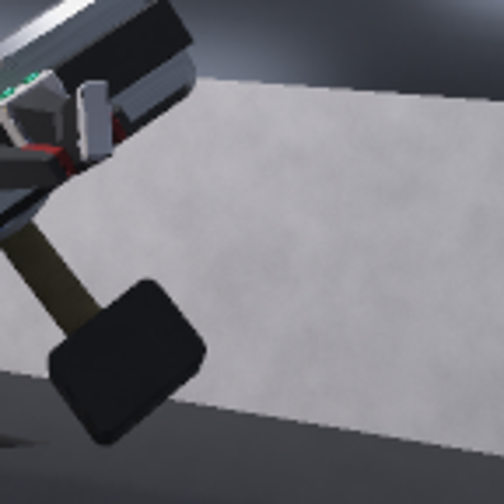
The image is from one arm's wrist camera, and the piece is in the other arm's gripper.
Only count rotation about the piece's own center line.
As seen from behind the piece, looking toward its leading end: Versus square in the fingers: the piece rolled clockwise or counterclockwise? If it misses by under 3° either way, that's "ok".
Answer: Counterclockwise
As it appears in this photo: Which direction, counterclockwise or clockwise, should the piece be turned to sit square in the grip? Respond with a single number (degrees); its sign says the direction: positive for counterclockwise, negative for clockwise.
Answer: 29
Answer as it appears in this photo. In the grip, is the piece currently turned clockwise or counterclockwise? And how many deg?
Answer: Clockwise, 29°
